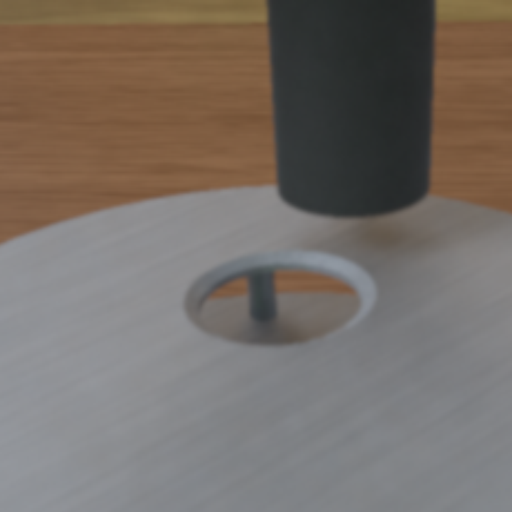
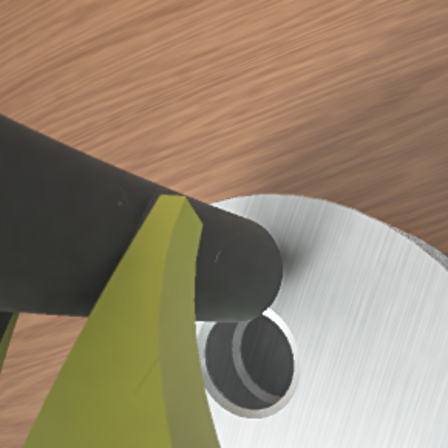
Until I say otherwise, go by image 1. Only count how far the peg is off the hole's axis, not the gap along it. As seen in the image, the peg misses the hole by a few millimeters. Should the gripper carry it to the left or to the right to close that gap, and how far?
To the left, 12 mm
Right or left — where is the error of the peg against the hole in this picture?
Right
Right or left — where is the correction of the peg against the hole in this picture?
Left
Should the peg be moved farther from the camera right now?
No
